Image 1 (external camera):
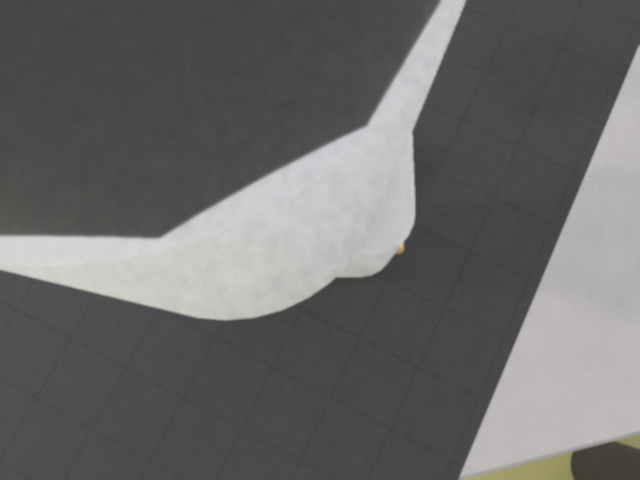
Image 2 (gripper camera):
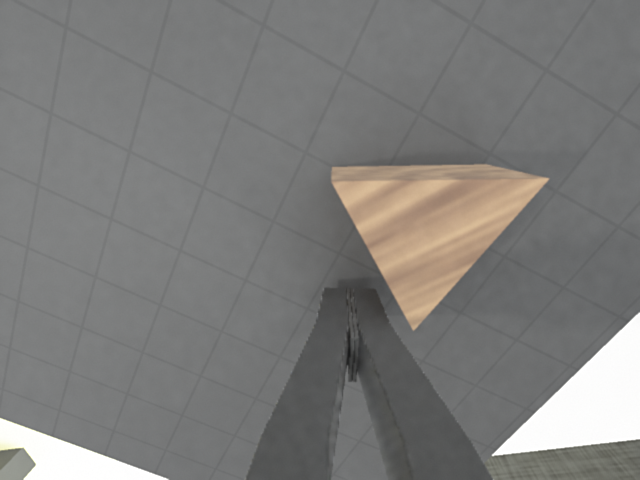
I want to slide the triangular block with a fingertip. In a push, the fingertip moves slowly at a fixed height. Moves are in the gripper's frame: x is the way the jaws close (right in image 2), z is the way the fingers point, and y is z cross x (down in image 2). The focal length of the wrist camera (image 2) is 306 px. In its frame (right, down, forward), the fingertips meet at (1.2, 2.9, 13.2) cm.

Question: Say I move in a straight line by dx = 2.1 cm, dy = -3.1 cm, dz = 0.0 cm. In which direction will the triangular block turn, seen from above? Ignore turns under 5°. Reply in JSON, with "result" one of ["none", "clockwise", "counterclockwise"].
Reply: {"result": "counterclockwise"}

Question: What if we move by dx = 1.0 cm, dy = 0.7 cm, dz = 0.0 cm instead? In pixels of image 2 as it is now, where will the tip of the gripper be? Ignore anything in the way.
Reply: (371, 320)
